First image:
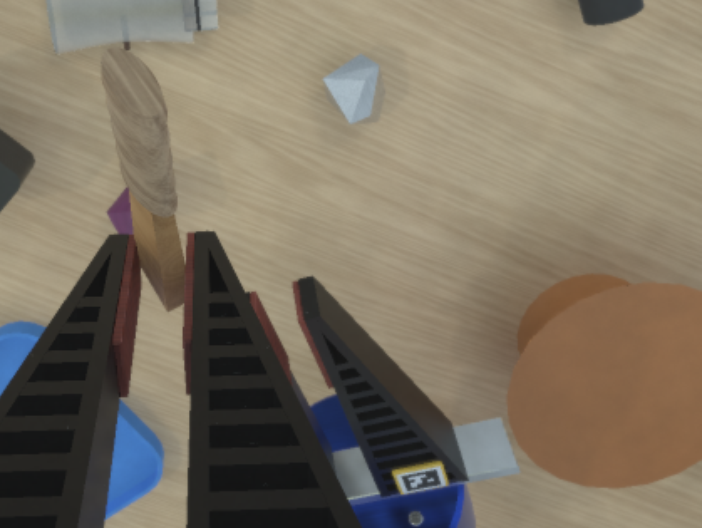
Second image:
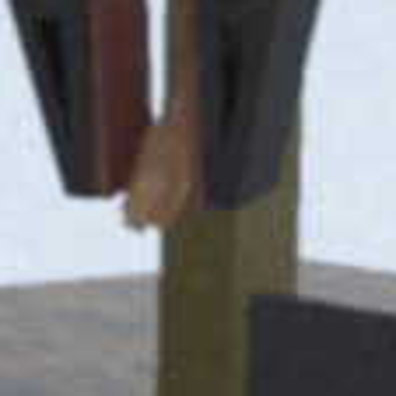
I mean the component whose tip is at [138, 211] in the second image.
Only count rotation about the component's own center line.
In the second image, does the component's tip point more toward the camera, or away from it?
toward
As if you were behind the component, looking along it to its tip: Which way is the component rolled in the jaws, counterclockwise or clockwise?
counterclockwise
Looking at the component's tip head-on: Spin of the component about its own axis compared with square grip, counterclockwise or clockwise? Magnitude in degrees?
clockwise, 29°
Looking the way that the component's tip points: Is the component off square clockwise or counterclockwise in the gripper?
counterclockwise
